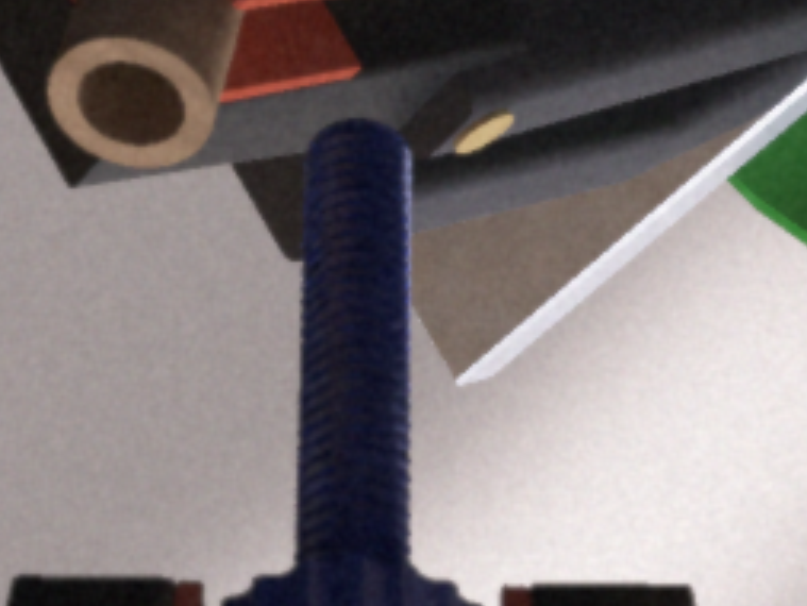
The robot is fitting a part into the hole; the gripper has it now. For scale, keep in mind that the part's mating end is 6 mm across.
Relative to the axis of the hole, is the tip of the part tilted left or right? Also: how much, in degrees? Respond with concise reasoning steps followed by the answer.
Tip at [357, 153]
30 mm back along its center line: [352, 577]
If it were straight, that would be at [265, 563]
The difference has a component of 87.0 px right
At about 20.17 px/mm, that's 87.0 / 20.17 = 4.3 mm
Its rear end leans asin(4.3 / 30) = 8° that way, so its tip points left
=> left, 8 degrees

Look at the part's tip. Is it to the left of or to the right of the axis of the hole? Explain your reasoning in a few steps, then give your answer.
Tip at [357, 153], hole at [130, 104]
Gap along the axis ≈ 0.5 mm
Pushed straight in, it lands at [359, 147]
Its miss has a component of 231.9 px right
Scale that way ≈ 17.91 px/mm
Offset = 231.9 / 17.91 = 12.9 mm
=> right

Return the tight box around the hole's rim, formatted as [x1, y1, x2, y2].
[76, 61, 185, 146]

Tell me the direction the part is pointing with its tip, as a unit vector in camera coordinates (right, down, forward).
[0.02, -0.79, 0.61]

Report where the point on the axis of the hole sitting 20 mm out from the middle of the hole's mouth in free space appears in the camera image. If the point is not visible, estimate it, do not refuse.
[53, 361]

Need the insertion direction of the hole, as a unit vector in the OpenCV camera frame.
[0.16, -0.77, 0.62]

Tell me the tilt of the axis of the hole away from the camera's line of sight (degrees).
43 degrees

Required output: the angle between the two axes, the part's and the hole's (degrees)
8 degrees
